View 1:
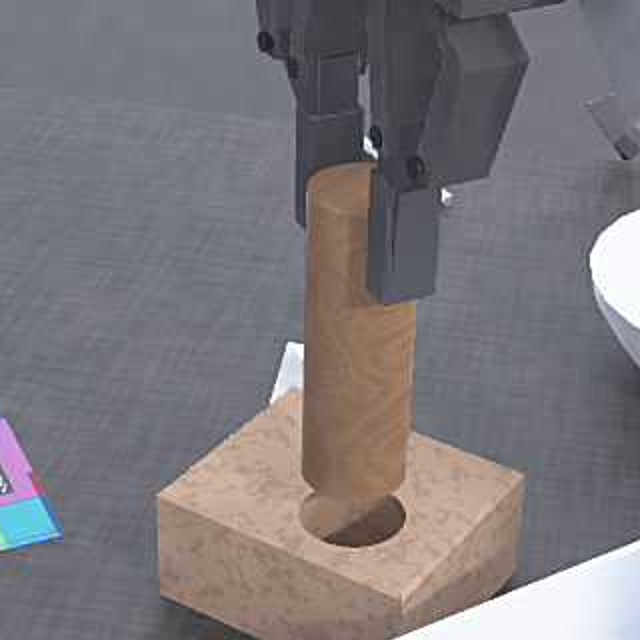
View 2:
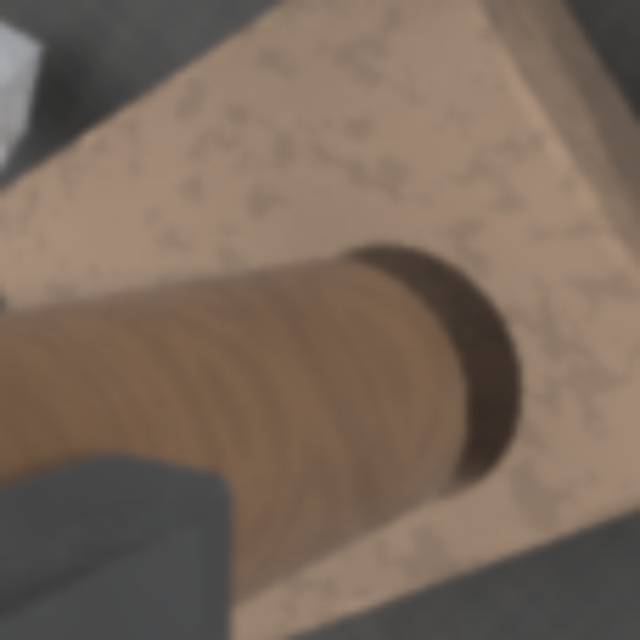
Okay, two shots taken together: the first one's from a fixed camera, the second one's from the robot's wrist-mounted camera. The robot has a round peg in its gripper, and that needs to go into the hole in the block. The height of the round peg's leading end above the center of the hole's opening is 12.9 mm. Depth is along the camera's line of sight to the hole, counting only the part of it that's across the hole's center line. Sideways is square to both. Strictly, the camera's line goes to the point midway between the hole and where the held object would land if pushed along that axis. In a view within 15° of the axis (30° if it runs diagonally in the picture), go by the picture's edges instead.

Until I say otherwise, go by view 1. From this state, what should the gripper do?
It's lined up and straight, so guide it straight in.
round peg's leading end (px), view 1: [353, 470]
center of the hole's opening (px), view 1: [352, 514]
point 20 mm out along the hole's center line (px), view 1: [354, 445]
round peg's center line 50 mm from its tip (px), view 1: [361, 285]
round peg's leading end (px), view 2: [337, 389]
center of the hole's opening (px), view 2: [394, 371]
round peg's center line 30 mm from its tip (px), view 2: [169, 446]
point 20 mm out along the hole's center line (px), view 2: [304, 401]
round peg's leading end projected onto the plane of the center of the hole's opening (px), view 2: [393, 371]
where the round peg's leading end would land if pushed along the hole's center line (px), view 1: [352, 513]
